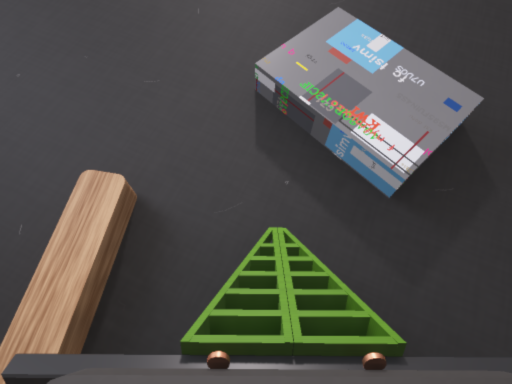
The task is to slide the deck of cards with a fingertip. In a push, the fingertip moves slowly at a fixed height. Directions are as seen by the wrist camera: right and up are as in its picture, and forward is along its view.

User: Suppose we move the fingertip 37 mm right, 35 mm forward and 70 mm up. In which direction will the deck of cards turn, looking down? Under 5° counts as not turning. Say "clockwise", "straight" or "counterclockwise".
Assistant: clockwise

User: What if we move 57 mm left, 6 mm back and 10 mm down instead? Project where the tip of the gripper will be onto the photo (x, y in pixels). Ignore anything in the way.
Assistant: [130, 259]

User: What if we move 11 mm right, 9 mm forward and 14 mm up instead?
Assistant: [300, 198]

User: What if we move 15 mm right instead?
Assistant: [313, 232]
